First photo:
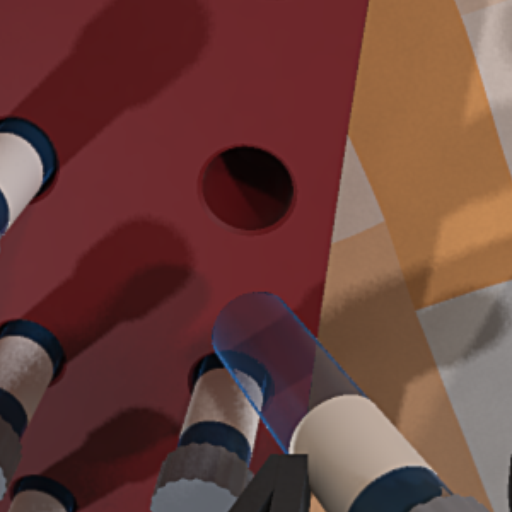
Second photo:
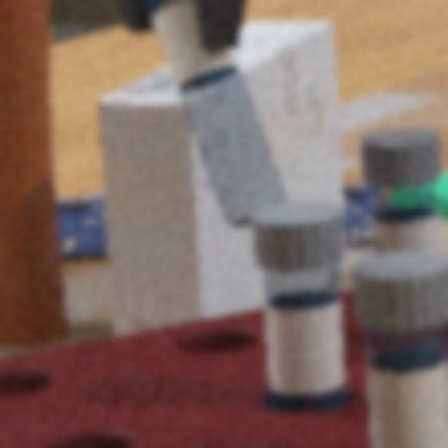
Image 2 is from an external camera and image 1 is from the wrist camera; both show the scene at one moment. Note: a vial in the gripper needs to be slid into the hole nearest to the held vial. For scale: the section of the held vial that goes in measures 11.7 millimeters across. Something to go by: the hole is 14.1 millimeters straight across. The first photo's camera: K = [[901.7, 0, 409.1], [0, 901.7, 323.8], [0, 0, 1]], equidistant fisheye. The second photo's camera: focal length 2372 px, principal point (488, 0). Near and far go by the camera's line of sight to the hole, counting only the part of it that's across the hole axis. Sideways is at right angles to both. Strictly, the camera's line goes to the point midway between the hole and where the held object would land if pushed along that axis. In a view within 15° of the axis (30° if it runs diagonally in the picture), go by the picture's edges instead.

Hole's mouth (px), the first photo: (246, 191)
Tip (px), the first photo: (249, 326)
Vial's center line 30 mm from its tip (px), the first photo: (347, 452)
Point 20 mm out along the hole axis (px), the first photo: (223, 256)
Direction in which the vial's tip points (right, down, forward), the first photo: [-0.50, -0.47, 0.73]
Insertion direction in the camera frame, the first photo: [0.00, -0.55, 0.83]
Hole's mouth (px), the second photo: (219, 340)
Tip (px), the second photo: (259, 217)
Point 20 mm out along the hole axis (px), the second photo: (212, 229)
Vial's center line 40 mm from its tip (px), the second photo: (185, 14)
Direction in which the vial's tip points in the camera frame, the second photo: [0.36, 0.90, -0.23]
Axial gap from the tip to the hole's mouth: 19.5 mm
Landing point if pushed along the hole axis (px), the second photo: (266, 322)
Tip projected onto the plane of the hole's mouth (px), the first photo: (268, 256)
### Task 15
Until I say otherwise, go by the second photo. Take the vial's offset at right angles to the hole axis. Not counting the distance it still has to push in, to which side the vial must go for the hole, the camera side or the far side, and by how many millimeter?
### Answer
To the camera side, 8.0 mm.
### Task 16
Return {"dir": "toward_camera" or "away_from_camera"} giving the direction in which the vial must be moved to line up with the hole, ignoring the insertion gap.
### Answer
{"dir": "toward_camera"}
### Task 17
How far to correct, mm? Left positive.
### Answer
8.4 mm
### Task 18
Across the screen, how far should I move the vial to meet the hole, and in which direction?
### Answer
8.4 mm to the left
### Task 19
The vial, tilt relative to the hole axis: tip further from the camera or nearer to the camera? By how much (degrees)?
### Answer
Nearer, 26 deg
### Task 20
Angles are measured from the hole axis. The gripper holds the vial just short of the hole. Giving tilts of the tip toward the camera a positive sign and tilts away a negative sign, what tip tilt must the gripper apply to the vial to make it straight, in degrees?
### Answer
-26°
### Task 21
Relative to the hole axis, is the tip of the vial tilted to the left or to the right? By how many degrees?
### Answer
Right, 16 deg
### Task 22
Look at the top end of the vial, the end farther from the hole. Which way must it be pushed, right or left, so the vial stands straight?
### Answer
Right
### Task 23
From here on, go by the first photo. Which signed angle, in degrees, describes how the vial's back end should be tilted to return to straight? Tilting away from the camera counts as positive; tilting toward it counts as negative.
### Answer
+12°
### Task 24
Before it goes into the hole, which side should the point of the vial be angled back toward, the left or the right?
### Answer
It should be angled back toward the right.
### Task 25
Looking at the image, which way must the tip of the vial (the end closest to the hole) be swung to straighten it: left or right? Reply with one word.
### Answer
right
